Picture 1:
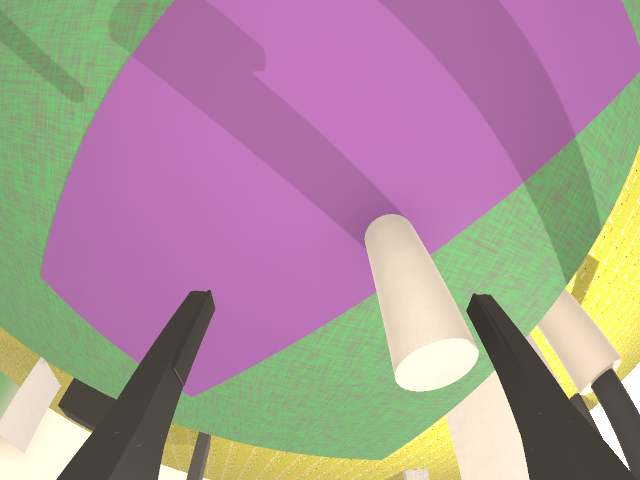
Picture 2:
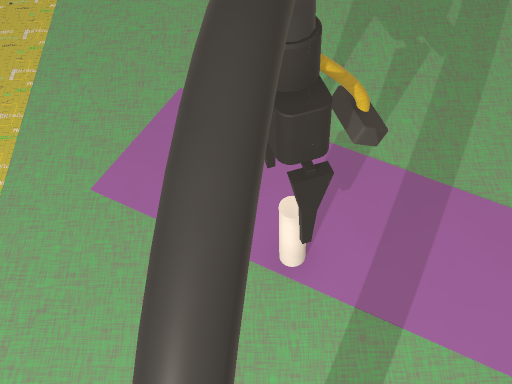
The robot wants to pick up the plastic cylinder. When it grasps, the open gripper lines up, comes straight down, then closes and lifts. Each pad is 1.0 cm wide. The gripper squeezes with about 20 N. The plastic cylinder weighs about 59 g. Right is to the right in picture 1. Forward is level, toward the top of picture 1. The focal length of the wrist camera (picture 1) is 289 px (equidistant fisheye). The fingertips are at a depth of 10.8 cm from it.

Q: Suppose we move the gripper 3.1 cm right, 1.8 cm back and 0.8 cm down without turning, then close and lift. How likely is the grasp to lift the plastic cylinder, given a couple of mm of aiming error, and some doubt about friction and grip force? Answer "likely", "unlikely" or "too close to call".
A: too close to call

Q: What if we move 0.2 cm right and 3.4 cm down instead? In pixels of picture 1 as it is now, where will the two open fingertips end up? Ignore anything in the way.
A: (237, 254) and (445, 258)

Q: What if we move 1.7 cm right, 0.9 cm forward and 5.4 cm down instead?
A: (273, 220) and (460, 226)
